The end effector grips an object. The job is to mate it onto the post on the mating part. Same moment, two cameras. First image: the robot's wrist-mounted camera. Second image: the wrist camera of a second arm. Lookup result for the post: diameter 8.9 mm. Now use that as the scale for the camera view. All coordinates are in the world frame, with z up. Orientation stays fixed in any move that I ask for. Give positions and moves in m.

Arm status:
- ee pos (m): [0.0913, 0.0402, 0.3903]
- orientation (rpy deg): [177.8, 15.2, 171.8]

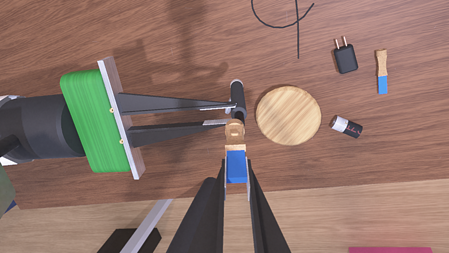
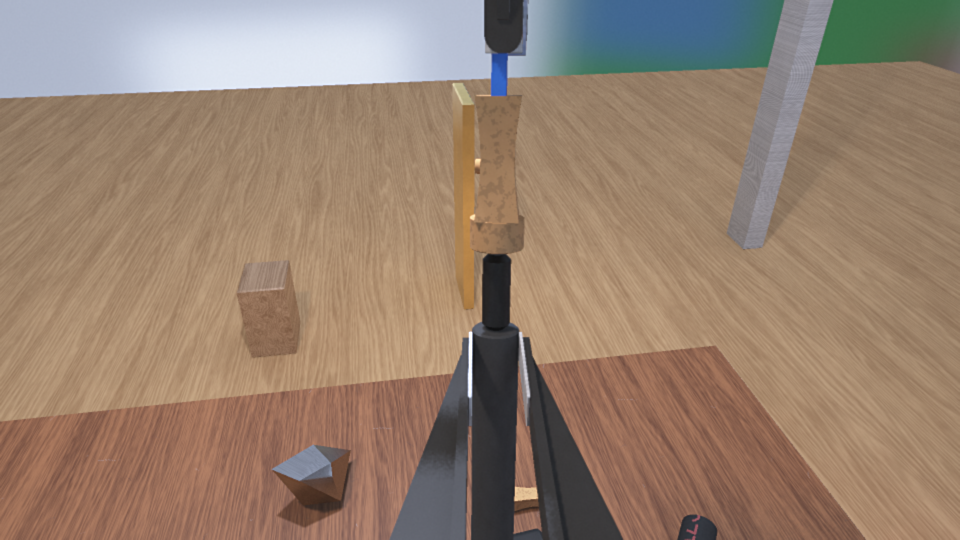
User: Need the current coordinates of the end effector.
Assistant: [0.0913, 0.0402, 0.3903]
